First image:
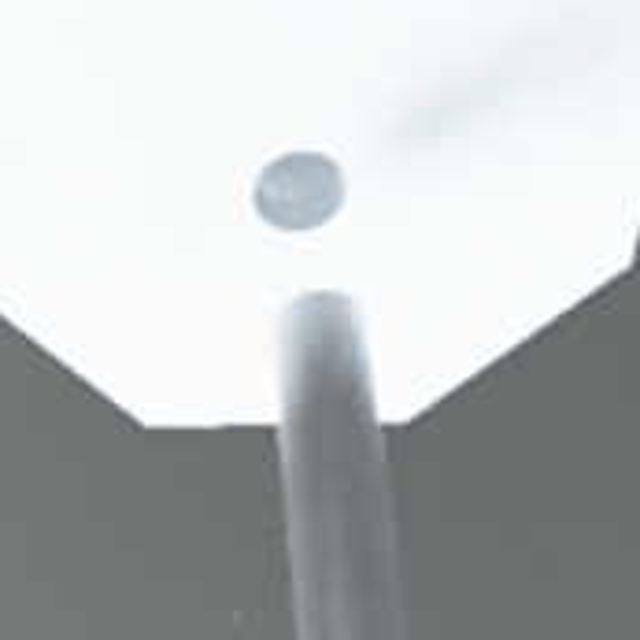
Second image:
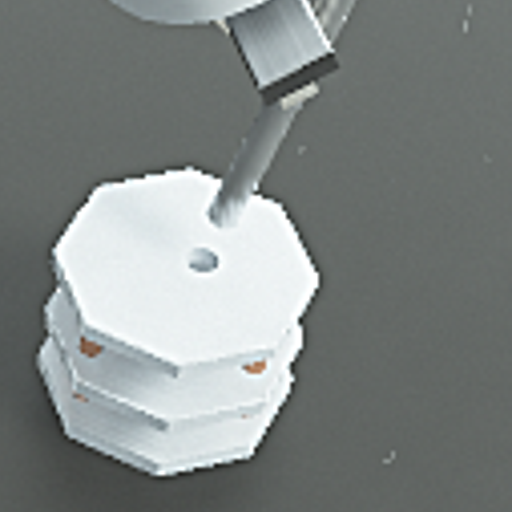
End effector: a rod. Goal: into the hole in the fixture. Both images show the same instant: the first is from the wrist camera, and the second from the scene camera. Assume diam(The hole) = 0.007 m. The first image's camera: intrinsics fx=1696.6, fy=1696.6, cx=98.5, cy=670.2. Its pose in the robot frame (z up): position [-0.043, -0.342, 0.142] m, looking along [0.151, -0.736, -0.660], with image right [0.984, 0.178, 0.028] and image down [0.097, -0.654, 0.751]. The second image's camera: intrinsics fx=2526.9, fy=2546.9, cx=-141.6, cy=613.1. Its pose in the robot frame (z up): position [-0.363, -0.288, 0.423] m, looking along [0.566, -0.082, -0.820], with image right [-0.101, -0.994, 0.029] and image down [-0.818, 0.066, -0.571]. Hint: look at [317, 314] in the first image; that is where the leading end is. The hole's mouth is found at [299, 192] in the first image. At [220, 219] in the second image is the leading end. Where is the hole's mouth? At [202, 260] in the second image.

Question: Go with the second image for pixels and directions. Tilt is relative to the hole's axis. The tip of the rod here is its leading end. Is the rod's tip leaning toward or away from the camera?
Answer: It's leaning toward the camera.
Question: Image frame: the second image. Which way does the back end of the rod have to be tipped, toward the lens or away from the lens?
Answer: Toward the lens
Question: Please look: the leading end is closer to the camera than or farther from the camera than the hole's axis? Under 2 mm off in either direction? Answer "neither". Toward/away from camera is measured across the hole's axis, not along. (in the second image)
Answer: neither
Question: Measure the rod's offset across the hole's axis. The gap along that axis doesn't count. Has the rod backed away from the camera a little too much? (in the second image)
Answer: Yes
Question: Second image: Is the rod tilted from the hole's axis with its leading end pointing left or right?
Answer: Left
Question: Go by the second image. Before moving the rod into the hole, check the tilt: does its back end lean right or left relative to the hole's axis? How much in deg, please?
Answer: Right, 13 deg
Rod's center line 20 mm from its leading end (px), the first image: [344, 567]
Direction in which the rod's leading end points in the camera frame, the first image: [-0.03, -0.90, 0.44]
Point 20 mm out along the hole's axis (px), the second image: [216, 191]
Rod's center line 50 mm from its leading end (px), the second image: [321, 26]
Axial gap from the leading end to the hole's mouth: 11 mm
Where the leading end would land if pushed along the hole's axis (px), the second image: [213, 257]
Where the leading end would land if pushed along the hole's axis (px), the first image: [300, 221]
